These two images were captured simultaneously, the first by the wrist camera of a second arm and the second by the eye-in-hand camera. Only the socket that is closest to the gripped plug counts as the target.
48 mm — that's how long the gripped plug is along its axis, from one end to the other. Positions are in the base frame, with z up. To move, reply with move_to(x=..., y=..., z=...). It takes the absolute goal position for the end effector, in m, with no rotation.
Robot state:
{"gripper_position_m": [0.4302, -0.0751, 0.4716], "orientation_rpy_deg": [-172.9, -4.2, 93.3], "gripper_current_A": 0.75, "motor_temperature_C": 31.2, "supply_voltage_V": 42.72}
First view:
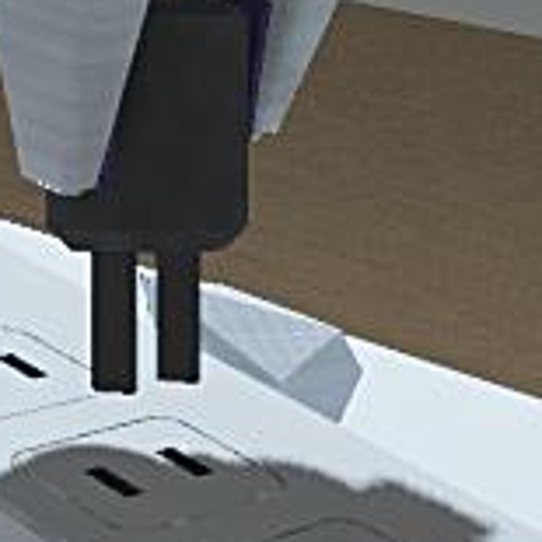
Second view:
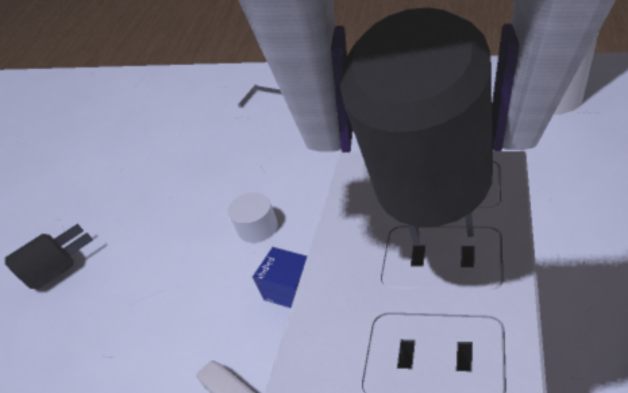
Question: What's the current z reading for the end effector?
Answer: 0.4716

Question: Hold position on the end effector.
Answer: move_to(x=0.4302, y=-0.0751, z=0.4716)
